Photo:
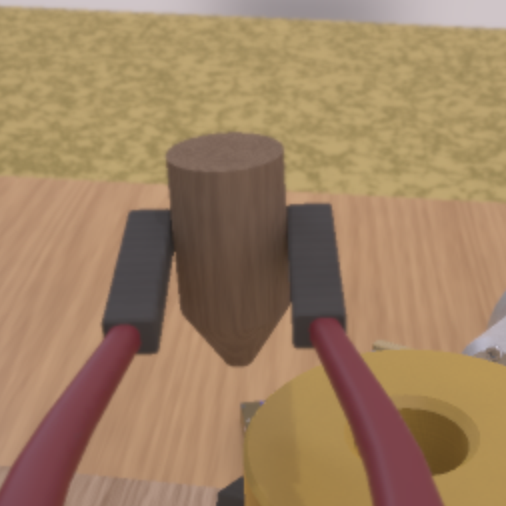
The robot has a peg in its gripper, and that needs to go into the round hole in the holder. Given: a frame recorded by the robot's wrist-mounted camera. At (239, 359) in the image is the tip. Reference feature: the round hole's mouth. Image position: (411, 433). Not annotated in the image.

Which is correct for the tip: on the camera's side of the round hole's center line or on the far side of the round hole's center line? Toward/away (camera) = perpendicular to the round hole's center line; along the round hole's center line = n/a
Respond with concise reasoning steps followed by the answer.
Tip at (239, 359), round hole at (411, 433)
Gap along the axis ≈ 10.9 mm
Pushed straight in, it lands at (242, 405)
Its miss has a component of 28.8 px away from the camera
Scale that way ≈ 2.98 px/mm
Offset = 28.8 / 2.98 = 9.7 mm
Answer: far side
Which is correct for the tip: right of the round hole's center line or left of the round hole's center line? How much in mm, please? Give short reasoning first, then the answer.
Tip at (239, 359), round hole at (411, 433)
Gap along the axis ≈ 10.9 mm
Pushed straight in, it lands at (242, 405)
Its miss has a component of 168.6 px left
Scale that way ≈ 5.03 px/mm
Offset = 168.6 / 5.03 = 33.5 mm
Answer: left, 33.5 mm
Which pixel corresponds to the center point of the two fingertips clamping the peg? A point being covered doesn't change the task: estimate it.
(231, 221)
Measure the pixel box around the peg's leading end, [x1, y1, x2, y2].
[225, 352, 253, 367]
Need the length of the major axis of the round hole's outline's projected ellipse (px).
116 px
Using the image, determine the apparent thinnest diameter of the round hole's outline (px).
69 px
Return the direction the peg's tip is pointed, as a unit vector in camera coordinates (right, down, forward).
[0.04, 0.93, 0.37]
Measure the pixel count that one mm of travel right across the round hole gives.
5.2
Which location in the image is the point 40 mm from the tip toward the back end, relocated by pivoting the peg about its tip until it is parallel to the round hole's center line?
(229, 172)
